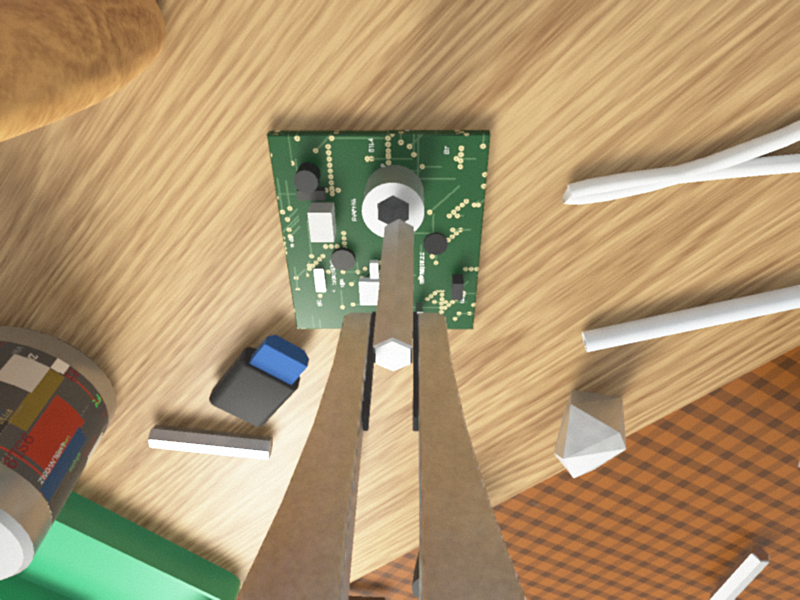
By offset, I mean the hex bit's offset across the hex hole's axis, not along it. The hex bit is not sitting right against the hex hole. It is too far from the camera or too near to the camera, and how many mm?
Too far from the camera, by 4 mm.
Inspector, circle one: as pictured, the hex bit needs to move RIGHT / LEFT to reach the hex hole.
Left
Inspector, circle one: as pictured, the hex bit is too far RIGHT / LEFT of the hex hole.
Right
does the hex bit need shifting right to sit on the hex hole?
no
